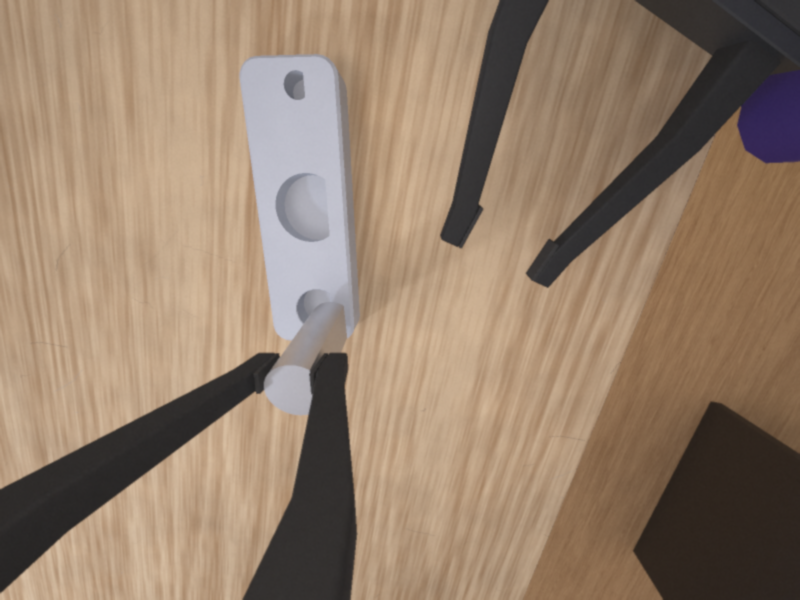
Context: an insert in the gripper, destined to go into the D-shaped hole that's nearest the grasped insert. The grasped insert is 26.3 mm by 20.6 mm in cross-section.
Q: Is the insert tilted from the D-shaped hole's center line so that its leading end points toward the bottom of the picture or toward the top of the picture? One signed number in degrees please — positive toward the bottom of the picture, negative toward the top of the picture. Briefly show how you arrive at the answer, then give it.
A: Leading end at (332, 321)
50 mm back along its center line: (303, 376)
If it were straight, that would be at (302, 362)
The difference has a component of 14.5 px toward the bottom of the picture
At about 2.05 px/mm, that's 14.5 / 2.05 = 7.1 mm
Its tail end leans asin(7.1 / 50) = 8° that way, so its leading end points toward the top of the picture
Answer: -8
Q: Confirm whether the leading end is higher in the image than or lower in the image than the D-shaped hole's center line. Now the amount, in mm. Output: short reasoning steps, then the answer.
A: Leading end at (332, 321), D-shaped hole at (318, 310)
Gap along the axis ≈ 9.1 mm
Pushed straight in, it lands at (336, 316)
Its miss has a component of 6.0 px toward the bottom of the picture
Scale that way ≈ 1.54 px/mm
Offset = 6.0 / 1.54 = 3.9 mm
Answer: Lower, 3.9 mm
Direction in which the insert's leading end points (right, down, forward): [0.04, -0.40, 0.91]
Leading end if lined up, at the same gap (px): (313, 315)
